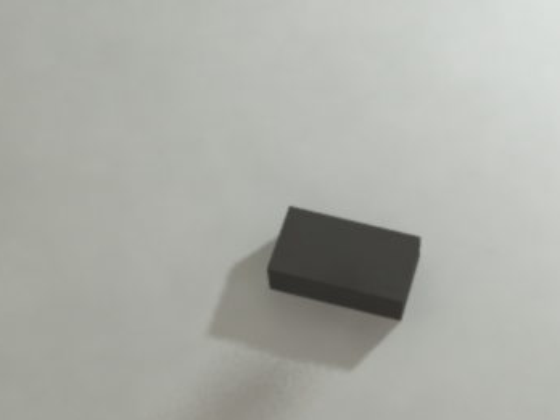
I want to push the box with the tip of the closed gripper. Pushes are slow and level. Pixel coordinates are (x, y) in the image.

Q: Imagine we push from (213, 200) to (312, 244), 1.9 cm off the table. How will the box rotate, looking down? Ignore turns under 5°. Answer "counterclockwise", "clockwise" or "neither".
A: neither
